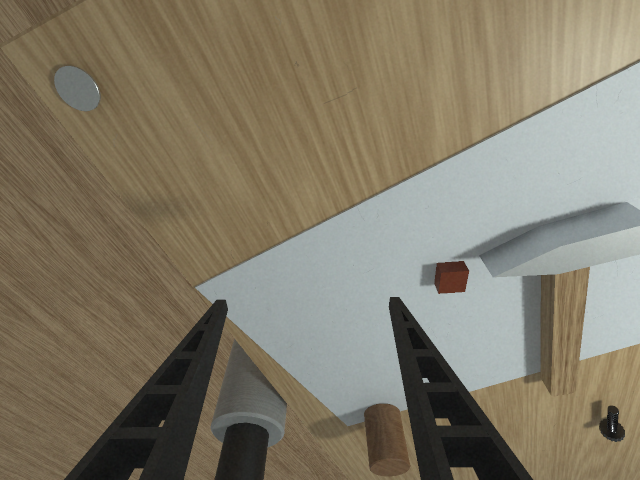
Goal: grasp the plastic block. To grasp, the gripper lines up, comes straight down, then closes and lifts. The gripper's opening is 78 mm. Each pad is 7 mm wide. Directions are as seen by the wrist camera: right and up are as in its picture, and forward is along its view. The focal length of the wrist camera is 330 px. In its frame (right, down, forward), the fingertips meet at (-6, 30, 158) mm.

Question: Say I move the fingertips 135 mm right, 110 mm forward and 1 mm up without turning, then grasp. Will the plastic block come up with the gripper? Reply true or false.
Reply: true

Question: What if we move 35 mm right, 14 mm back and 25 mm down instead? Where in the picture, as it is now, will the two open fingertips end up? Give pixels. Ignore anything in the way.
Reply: (296, 367) and (475, 365)

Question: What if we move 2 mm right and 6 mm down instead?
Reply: (230, 316) and (392, 314)

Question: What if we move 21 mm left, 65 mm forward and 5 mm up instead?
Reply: (222, 278) and (337, 277)

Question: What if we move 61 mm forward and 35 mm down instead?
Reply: (252, 338) and (369, 336)
